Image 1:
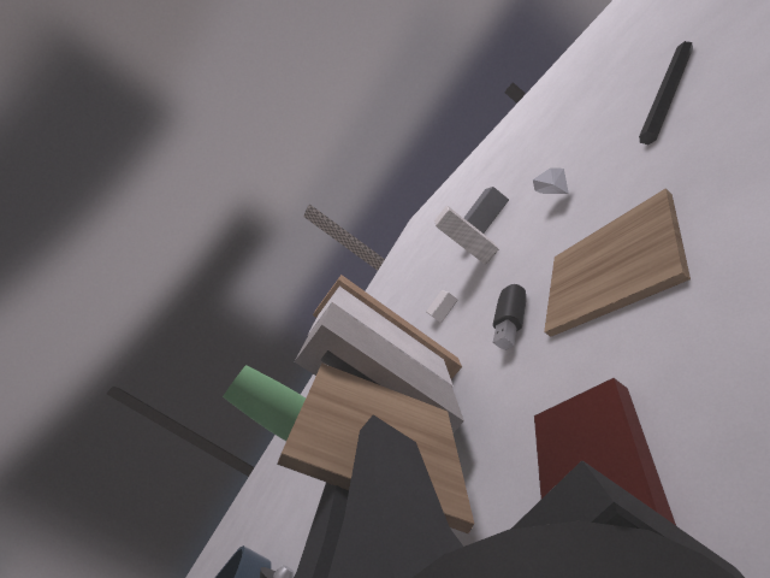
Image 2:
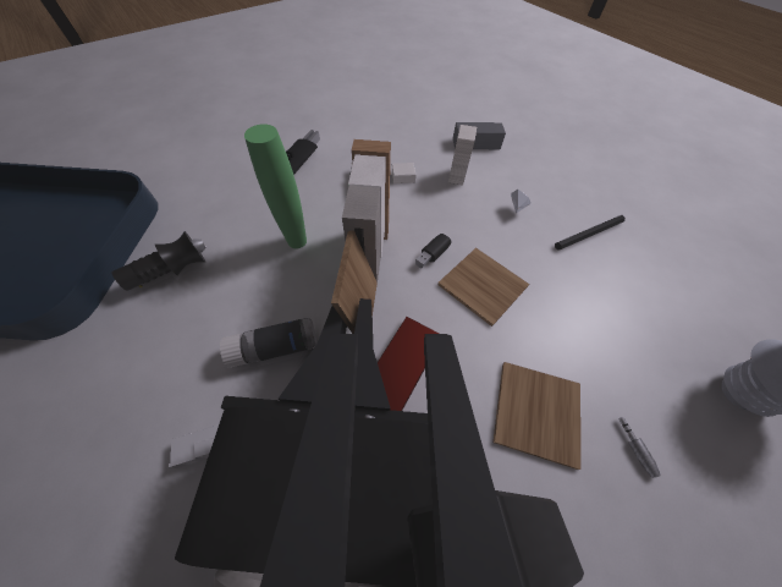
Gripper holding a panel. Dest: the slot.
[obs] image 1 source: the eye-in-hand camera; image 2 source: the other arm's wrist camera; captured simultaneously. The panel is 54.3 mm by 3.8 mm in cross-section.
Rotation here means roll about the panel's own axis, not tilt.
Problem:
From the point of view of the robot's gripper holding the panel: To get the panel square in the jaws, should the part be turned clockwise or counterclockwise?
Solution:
Clockwise
